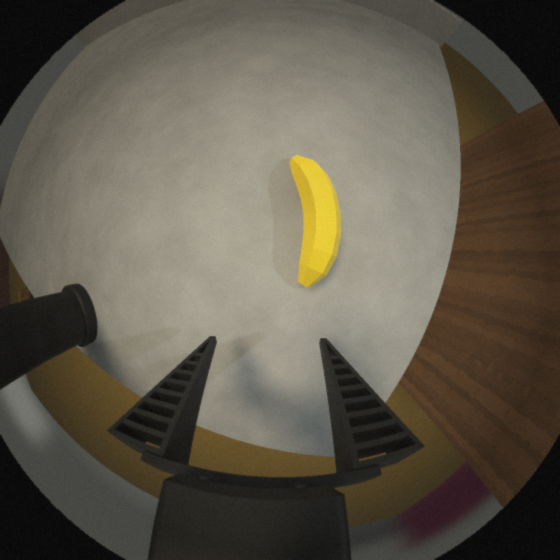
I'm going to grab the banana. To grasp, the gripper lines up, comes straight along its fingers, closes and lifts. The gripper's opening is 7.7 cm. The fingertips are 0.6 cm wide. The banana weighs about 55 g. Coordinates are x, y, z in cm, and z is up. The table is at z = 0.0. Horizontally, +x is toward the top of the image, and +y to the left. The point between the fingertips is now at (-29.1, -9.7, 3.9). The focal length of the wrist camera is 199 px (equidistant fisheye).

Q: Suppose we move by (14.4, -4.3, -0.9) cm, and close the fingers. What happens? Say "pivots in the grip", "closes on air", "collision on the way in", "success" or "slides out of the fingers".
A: closes on air

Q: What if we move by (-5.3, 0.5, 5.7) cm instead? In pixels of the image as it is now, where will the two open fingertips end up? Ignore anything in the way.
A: (197, 441) and (319, 449)
